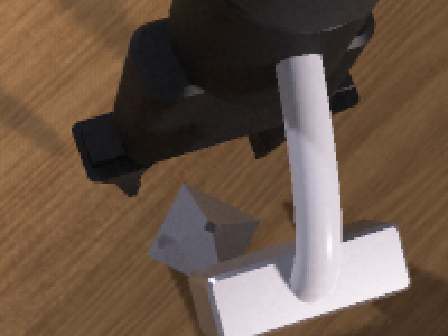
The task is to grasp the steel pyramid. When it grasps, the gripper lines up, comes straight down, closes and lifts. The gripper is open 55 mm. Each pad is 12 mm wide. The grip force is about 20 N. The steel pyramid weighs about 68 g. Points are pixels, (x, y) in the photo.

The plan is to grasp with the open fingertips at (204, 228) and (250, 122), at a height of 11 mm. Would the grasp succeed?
No
